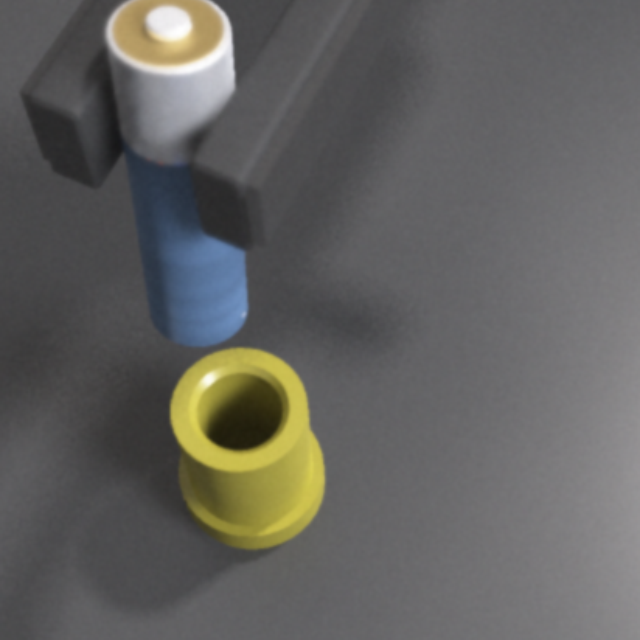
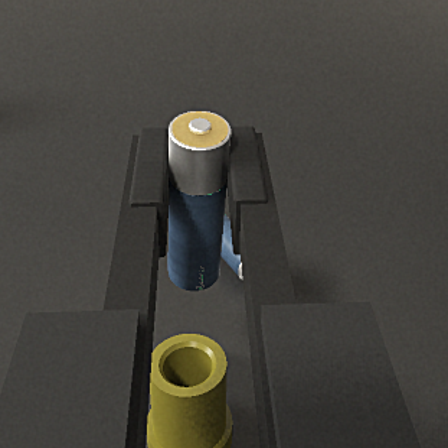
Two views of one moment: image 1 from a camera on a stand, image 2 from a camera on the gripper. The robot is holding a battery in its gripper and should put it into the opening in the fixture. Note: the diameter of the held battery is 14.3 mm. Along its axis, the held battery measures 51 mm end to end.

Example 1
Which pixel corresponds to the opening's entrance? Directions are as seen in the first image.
[239, 408]

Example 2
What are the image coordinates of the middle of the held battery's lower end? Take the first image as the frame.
[198, 310]

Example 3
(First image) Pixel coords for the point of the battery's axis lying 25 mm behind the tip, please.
[185, 186]

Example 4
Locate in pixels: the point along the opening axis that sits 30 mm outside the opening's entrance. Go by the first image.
[221, 322]

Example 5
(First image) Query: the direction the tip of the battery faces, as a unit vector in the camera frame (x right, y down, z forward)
[-0.06, 0.53, 0.85]

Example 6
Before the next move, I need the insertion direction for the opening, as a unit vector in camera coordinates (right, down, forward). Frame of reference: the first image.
[-0.03, 0.37, 0.93]

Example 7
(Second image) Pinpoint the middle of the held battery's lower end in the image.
[194, 270]

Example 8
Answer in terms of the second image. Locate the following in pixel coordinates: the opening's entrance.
[187, 363]

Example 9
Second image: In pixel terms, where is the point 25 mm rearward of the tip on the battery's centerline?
[196, 206]

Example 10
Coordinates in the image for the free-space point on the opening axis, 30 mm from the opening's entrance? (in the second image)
[185, 286]

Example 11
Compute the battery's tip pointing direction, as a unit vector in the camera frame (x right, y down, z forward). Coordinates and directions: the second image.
[-0.06, 0.79, 0.61]

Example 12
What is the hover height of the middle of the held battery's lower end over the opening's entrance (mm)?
34

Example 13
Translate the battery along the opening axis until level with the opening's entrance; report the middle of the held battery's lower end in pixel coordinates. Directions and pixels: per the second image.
[196, 358]

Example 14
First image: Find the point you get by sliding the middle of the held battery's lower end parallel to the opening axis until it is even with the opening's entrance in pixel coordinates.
[221, 410]

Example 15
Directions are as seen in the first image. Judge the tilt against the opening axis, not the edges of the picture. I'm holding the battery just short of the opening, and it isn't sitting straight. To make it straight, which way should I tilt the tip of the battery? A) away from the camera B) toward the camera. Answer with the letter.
A

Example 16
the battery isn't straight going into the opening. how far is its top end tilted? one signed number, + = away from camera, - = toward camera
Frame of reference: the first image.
+10°

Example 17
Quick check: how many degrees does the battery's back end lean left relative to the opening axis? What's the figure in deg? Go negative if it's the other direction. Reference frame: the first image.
-4

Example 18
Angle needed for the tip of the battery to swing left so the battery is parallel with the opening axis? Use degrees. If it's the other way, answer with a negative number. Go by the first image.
-4

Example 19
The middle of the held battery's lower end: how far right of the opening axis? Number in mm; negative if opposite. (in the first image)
-3

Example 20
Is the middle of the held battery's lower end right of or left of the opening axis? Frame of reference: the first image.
left

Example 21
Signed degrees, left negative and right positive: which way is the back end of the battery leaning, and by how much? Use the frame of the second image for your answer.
+2°

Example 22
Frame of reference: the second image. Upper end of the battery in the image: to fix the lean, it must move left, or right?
left
